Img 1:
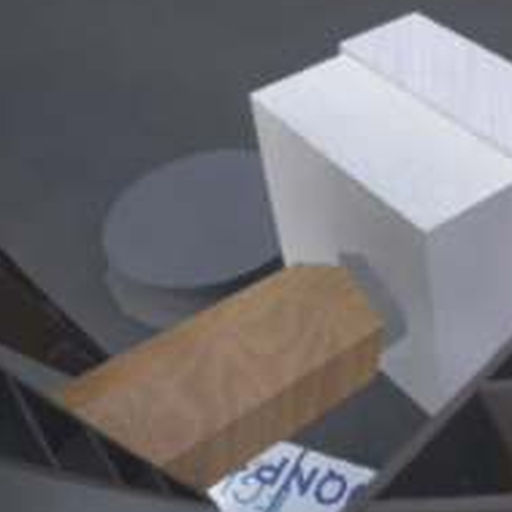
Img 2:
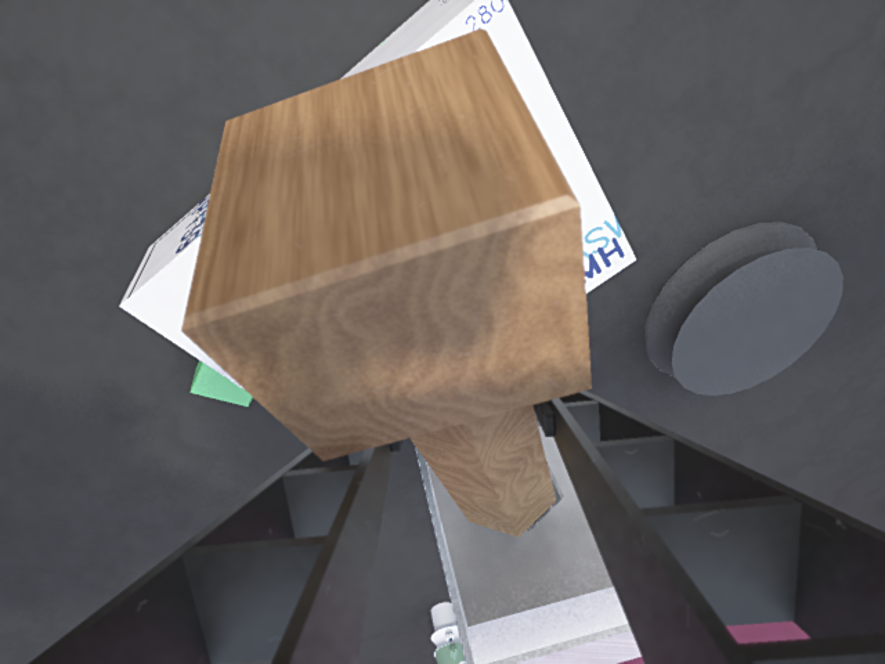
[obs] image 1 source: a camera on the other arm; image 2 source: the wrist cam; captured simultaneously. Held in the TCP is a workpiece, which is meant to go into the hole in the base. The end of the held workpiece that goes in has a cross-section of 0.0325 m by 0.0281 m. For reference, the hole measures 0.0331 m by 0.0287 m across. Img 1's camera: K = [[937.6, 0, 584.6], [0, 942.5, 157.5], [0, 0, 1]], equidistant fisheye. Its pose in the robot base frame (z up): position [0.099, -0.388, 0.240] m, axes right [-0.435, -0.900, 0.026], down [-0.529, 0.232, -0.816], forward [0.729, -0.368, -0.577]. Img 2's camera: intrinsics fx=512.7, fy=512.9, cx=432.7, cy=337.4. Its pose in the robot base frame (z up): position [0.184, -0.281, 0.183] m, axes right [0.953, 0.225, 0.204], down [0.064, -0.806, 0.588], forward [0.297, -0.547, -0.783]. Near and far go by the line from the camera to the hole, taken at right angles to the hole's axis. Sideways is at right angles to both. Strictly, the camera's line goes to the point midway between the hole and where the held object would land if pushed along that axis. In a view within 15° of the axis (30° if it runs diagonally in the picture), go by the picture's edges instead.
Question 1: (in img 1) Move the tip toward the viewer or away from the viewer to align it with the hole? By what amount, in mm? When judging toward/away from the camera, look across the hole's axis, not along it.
9 mm away
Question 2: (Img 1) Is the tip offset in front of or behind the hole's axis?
In front
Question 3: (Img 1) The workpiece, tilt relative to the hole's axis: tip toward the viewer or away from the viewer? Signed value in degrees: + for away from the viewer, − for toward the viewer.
17.0
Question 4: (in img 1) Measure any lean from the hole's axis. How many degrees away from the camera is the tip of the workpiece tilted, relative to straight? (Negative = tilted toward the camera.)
17.0°
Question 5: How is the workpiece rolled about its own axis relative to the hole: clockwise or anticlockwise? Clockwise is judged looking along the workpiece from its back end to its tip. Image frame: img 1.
Clockwise
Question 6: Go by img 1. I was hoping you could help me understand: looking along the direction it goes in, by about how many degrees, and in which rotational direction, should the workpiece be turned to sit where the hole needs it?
6.1° counterclockwise
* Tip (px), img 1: (339,316)
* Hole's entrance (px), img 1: (371,307)
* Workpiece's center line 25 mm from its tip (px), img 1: (261,363)
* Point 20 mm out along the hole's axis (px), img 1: (305,347)
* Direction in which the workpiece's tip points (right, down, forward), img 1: [0.51, -0.30, 0.80]
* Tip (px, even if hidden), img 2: (506,488)
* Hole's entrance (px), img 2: (512,486)
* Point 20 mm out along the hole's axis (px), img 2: (511,449)
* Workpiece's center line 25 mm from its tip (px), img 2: (493,457)
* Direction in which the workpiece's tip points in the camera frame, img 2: [0.27, 0.58, 0.77]
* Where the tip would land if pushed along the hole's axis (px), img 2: (507,507)
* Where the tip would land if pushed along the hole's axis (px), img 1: (378,294)
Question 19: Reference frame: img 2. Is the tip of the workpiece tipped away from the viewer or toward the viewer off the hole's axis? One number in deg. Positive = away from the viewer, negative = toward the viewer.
15.1
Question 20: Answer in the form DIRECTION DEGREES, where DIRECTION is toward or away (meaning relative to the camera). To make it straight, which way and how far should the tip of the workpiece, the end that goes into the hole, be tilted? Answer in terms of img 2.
toward 15.1
